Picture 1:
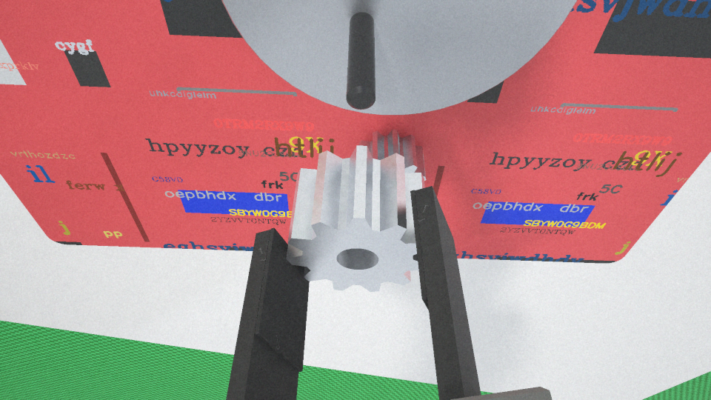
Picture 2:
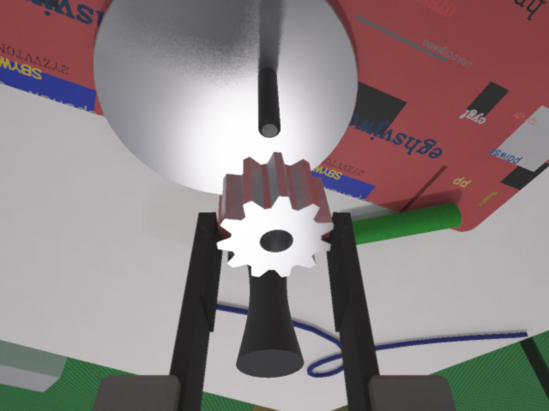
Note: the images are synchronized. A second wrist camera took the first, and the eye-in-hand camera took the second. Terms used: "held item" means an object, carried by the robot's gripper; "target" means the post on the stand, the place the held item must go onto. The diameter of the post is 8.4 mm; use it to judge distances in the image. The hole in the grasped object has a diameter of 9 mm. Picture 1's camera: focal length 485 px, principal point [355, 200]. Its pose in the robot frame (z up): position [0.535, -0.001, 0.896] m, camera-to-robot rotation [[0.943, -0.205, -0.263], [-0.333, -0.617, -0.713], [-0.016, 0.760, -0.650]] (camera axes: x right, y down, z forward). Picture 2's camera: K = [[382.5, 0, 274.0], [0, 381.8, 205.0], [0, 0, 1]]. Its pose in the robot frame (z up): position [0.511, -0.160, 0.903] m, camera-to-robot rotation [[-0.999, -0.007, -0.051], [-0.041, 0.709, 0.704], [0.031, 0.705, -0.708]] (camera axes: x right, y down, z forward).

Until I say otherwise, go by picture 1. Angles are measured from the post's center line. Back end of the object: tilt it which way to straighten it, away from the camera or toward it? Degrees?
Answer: Toward the camera, 3.3°
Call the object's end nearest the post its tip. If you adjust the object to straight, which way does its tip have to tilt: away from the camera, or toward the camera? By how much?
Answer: Away from the camera, 3.3 degrees
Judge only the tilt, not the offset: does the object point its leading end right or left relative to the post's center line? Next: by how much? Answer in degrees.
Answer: 1.2° right
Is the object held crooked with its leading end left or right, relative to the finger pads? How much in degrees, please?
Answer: 4.1° right
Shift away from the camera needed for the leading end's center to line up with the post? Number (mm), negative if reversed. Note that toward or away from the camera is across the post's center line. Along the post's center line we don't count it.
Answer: 0.0
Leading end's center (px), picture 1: [360, 190]
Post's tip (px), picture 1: [360, 101]
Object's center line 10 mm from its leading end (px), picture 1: [358, 225]
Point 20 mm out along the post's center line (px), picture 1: [360, 150]
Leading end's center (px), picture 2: [271, 194]
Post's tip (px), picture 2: [269, 130]
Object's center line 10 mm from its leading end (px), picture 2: [274, 218]
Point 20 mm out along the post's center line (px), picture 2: [270, 165]
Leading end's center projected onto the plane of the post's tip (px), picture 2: [269, 130]
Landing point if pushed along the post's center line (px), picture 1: [361, 101]
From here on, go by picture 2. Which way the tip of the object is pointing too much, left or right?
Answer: It points too much to the left.
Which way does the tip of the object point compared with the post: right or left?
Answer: Left
